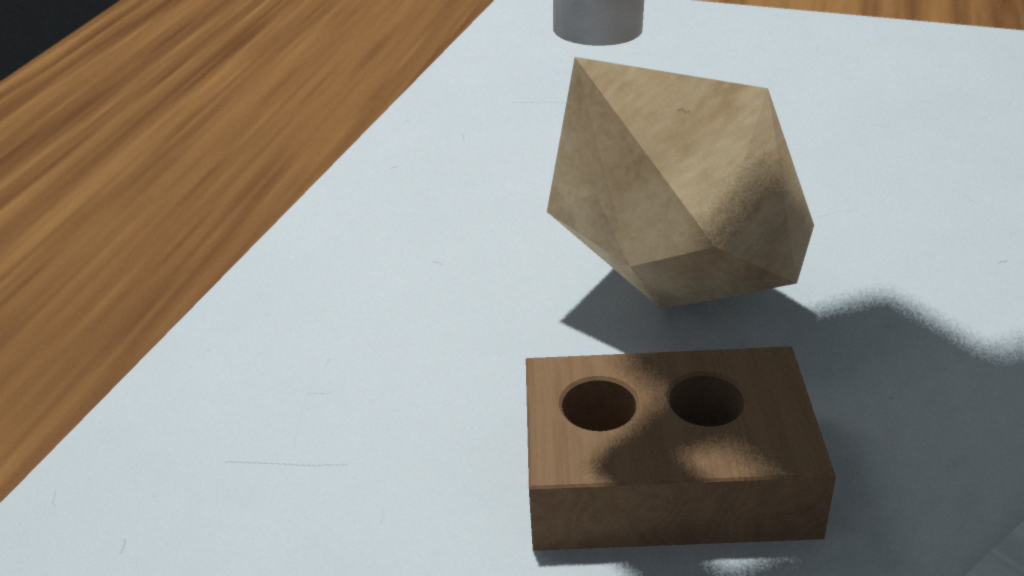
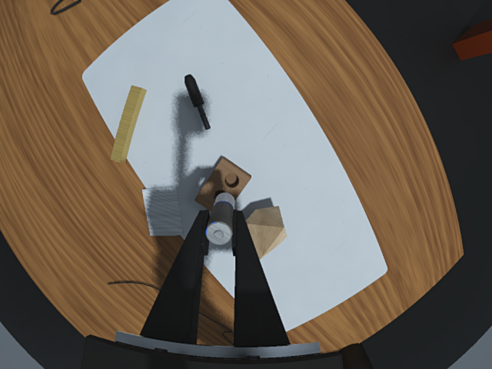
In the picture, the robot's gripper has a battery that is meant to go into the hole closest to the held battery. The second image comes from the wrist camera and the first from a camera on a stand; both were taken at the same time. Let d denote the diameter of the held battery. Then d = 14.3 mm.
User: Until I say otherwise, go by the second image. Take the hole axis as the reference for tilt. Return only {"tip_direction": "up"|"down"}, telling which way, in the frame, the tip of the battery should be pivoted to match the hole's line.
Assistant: {"tip_direction": "down"}

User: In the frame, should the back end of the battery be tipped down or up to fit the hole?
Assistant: up
